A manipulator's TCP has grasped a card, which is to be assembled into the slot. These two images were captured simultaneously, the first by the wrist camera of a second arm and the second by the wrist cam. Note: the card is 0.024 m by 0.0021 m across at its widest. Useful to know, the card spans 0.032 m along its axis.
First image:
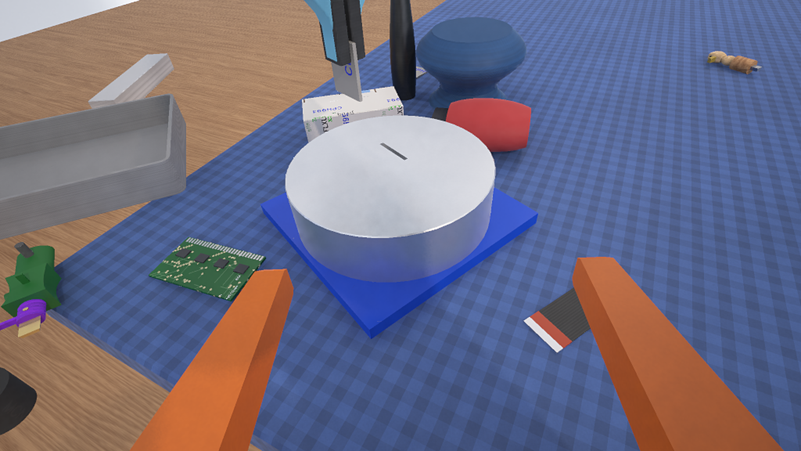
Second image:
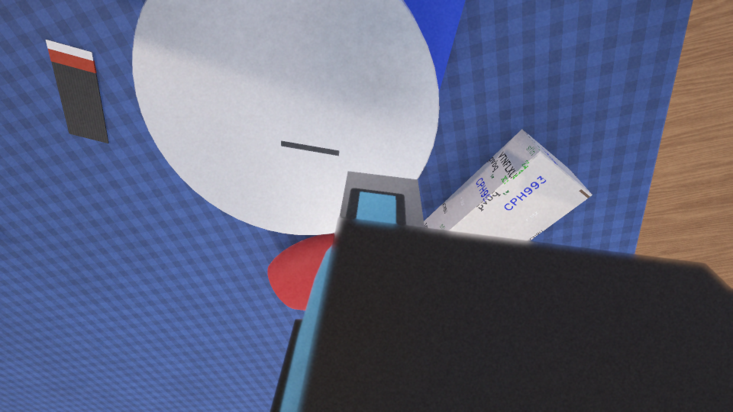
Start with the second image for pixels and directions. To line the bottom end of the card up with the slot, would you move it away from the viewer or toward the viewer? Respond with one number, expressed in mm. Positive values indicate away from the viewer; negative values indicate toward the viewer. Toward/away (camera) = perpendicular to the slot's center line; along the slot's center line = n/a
9.9
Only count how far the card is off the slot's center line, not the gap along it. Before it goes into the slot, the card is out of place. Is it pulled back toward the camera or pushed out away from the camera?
Pulled back
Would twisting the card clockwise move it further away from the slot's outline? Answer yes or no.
No
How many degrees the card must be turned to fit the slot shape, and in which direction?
3° clockwise
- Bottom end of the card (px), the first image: (348,95)
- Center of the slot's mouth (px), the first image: (393,151)
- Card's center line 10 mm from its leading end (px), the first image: (346,78)
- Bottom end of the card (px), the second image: (382,177)
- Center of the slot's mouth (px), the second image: (310,148)
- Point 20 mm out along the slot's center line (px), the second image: (300,172)
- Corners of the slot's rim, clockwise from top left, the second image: (280,140), (339,150), (338,156), (280,146)
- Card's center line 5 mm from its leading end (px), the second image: (382,185)
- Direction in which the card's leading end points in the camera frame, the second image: [0.05, -0.58, 0.82]
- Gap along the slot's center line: 27.9 mm
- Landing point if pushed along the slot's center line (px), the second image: (383,143)
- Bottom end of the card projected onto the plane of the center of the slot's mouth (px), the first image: (355,137)
